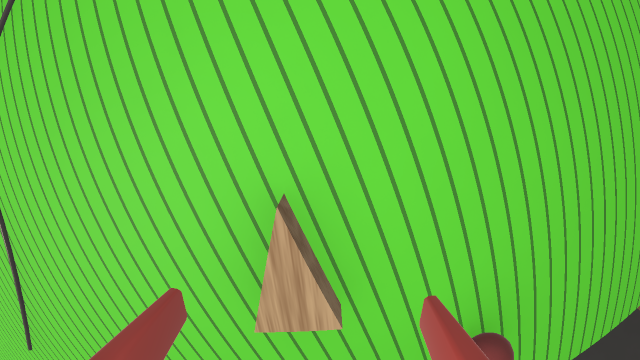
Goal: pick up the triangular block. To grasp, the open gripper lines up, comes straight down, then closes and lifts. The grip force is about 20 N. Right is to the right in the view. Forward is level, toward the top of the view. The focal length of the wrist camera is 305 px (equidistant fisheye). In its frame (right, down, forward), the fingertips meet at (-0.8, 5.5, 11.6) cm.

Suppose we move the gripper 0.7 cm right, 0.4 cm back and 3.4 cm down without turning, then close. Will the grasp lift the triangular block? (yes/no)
yes

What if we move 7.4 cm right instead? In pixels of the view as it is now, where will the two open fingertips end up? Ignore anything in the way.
(355, 313) and (553, 290)

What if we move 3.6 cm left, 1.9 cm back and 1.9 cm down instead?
(147, 303) and (333, 321)

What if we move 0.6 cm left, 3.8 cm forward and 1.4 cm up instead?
(138, 235) and (432, 244)
